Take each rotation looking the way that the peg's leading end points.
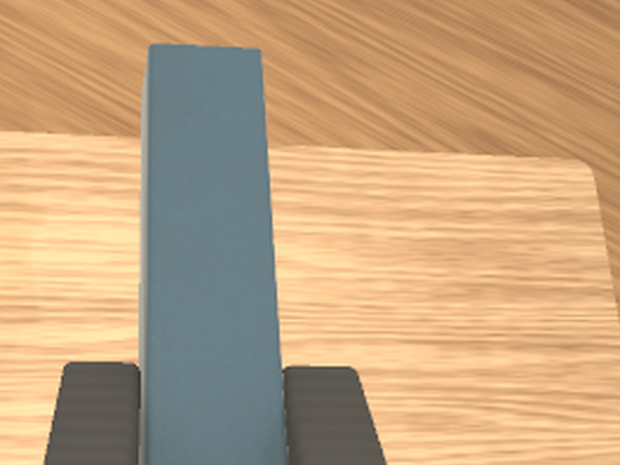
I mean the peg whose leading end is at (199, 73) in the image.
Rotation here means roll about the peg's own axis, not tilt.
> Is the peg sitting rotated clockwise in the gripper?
Yes
